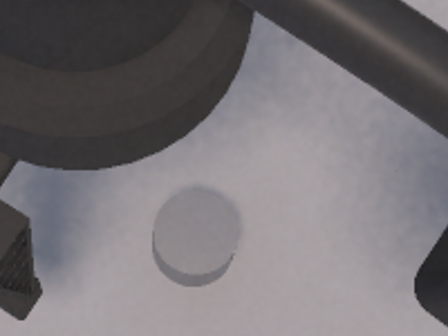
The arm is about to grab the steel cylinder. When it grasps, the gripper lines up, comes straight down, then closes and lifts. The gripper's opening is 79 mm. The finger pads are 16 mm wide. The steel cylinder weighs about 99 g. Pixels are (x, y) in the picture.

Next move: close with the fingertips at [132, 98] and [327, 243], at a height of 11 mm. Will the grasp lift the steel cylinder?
No.
